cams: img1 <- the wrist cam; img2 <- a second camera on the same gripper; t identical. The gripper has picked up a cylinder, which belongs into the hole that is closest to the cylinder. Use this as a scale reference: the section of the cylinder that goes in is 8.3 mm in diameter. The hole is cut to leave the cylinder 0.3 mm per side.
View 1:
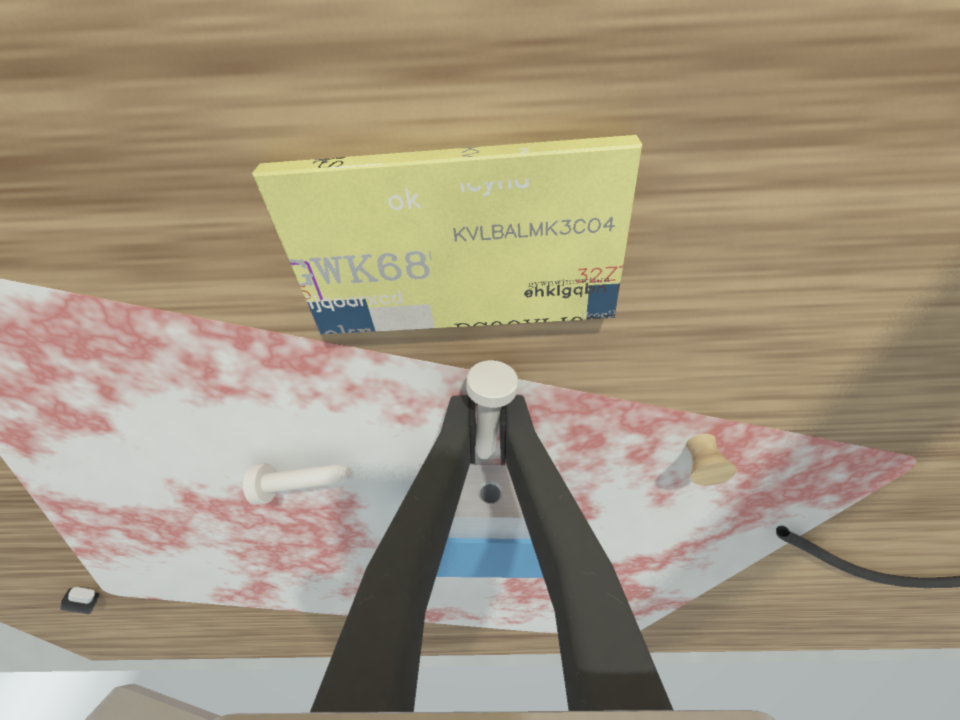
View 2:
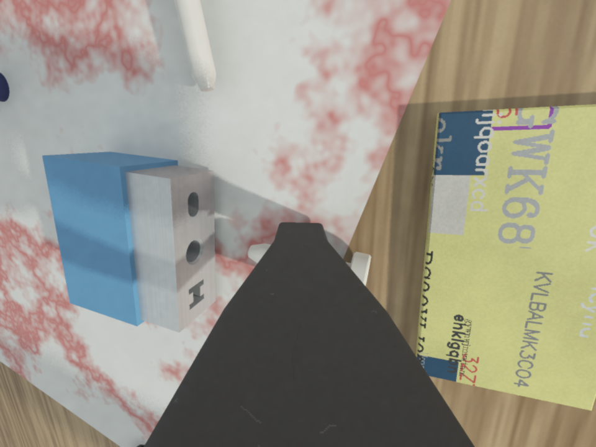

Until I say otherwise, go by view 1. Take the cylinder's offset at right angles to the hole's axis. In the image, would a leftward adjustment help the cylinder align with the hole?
No
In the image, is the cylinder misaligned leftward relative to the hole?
Yes
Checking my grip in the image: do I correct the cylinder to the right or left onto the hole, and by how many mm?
Right, 3.9 mm
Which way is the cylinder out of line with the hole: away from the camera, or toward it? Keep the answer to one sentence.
It is out of line away from the camera.
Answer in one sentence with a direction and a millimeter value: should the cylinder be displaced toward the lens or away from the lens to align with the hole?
It should be displaced 3.5 mm toward the lens.
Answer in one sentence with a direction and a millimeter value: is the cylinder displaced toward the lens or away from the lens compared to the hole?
It is displaced 3.5 mm away from the lens.
